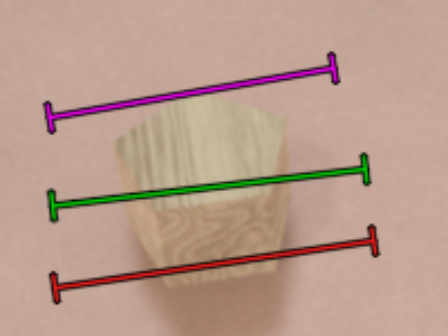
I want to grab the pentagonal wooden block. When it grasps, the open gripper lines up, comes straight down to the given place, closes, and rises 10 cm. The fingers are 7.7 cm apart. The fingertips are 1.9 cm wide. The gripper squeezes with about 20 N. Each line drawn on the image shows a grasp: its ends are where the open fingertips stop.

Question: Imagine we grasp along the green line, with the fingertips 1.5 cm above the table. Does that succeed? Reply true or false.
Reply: true
